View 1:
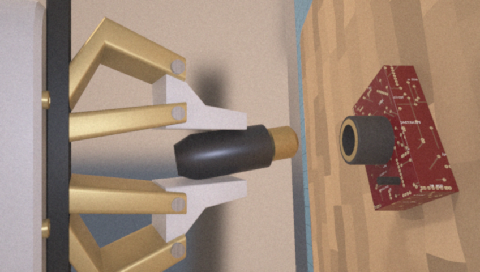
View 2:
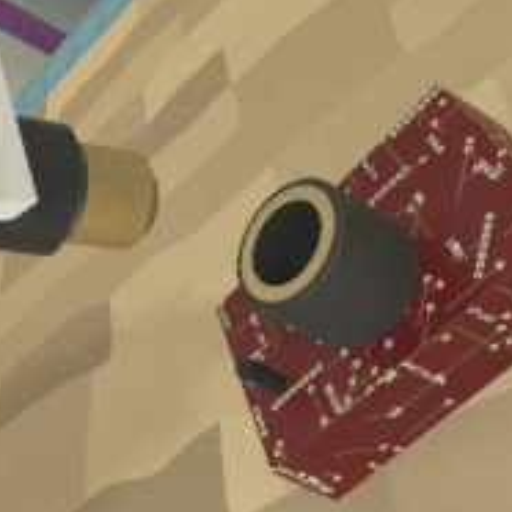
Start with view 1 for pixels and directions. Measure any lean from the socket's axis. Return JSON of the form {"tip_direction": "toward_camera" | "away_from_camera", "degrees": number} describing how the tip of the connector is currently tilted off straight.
{"tip_direction": "away_from_camera", "degrees": 15}
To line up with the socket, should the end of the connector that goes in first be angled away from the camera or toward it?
toward
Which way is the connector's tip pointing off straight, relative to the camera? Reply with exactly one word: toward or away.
away
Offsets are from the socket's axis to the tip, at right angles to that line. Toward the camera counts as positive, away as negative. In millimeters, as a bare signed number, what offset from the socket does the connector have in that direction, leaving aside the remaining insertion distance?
5.7
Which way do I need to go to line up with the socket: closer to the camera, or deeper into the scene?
Deeper into the scene.
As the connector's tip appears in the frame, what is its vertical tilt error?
Tip tilted up
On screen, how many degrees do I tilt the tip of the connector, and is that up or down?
8°, down
